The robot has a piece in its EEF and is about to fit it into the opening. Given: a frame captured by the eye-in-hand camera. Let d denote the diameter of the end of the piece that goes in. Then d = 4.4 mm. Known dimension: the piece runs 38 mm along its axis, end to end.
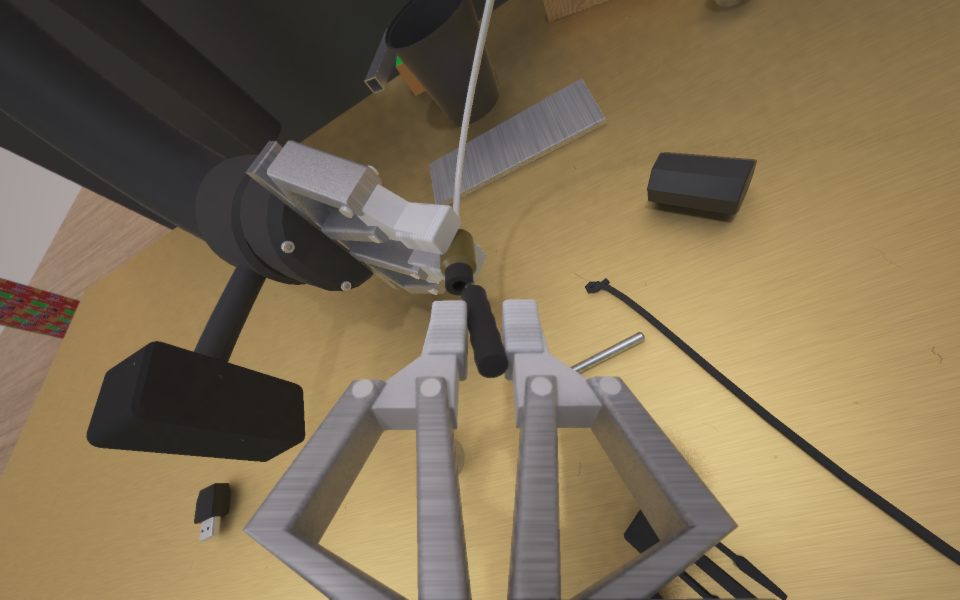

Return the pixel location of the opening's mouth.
(459, 286)
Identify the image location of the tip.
(471, 287)
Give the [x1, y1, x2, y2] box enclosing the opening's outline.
[452, 281, 467, 291]
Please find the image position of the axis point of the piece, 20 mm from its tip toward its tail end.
(481, 322)
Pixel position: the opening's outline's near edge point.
(459, 281)
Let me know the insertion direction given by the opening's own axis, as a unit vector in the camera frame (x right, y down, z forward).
[-0.09, -0.77, 0.63]
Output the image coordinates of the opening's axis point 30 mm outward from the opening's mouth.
(465, 365)
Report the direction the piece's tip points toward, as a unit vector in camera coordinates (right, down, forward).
[-0.16, -0.53, 0.83]
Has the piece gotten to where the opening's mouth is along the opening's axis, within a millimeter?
yes
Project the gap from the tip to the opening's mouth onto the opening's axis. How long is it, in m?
0.0008 m
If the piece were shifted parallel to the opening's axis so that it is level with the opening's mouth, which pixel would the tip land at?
(471, 286)
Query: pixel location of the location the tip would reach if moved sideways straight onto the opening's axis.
(459, 288)
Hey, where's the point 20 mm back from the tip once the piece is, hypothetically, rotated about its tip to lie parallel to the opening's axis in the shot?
(476, 337)
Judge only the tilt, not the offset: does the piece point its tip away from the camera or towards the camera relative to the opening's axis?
away
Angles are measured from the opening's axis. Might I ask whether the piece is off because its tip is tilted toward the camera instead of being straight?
No
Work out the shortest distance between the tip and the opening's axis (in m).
0.0039
